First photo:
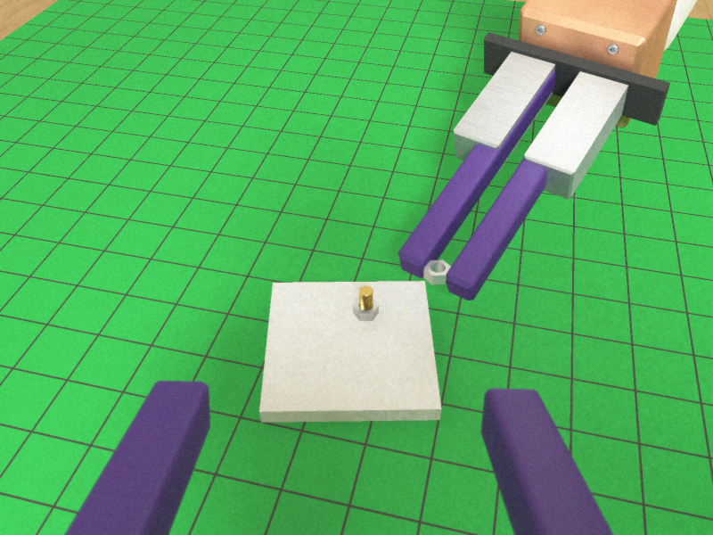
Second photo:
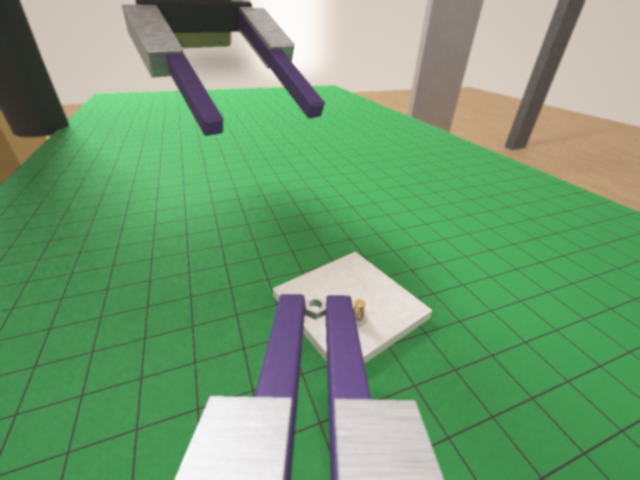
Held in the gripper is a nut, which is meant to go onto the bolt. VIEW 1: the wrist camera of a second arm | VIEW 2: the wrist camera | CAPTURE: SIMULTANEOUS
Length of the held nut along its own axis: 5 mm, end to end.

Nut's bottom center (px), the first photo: (437, 277)
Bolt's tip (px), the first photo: (366, 290)
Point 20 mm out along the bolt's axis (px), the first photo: (366, 254)
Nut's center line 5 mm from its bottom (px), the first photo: (437, 267)
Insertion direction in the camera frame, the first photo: [0.00, 0.73, 0.69]
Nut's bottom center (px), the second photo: (314, 311)
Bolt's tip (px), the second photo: (360, 302)
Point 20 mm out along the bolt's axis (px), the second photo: (364, 274)
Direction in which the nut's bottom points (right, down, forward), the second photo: [-0.10, 0.79, 0.60]
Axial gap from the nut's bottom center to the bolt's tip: 9.2 mm
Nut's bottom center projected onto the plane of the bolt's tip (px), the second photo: (314, 323)
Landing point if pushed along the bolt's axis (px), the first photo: (435, 293)
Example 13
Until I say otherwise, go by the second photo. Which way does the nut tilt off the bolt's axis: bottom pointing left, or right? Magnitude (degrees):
5° left
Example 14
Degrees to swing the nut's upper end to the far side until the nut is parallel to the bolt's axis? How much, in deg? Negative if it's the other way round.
2
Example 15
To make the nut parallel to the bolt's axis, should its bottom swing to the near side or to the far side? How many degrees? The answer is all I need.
2° to the near side
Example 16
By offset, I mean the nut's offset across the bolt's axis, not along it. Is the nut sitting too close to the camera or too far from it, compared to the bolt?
Too close
